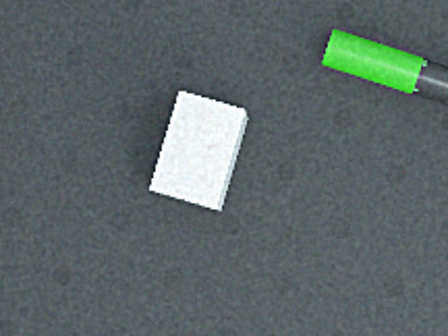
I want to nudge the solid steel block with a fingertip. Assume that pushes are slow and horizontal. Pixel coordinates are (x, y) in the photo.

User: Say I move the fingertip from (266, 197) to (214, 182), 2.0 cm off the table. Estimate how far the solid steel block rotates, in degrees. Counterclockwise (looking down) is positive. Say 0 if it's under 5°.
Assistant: -14
